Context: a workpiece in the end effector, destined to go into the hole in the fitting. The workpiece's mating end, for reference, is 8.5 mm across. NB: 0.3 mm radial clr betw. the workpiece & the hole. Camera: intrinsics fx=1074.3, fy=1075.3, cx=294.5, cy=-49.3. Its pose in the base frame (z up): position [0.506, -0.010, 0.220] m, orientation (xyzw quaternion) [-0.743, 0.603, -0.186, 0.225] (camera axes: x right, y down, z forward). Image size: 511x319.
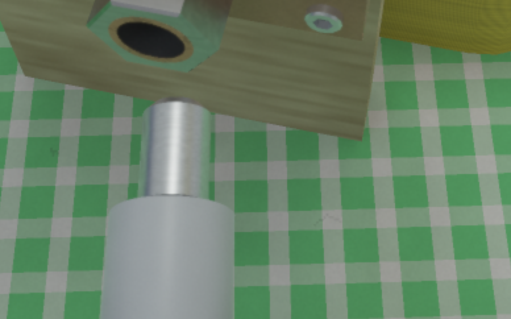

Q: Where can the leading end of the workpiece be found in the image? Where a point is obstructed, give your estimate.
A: (177, 106)
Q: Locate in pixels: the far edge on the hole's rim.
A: (146, 55)
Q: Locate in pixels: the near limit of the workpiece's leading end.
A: (181, 96)
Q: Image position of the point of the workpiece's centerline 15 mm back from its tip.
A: (171, 223)
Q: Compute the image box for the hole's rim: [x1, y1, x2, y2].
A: [116, 21, 185, 58]
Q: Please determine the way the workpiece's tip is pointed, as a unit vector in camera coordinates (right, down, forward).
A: [-0.01, -0.86, 0.52]
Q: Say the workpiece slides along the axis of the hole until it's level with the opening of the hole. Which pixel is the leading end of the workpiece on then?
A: (191, 60)
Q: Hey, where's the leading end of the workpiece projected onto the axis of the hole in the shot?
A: (136, 86)
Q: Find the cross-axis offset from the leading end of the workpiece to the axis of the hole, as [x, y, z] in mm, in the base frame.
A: [0.0, 5.0, 3.4]
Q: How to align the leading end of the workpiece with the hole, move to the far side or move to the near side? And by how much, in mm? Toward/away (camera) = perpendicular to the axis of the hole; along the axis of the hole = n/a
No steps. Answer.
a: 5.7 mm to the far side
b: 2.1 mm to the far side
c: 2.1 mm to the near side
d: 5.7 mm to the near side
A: c
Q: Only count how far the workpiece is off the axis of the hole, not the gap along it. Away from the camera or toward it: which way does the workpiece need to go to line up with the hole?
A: toward
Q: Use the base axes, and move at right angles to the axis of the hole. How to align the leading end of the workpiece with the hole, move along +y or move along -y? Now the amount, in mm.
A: 5.0 mm +y
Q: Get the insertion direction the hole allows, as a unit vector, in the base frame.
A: [1.00, 0.00, 0.00]
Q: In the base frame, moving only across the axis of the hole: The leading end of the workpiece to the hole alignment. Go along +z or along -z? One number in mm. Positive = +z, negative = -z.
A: 3.4
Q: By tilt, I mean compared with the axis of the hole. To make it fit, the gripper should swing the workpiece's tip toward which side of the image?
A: Right
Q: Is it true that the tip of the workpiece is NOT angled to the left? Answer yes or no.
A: no
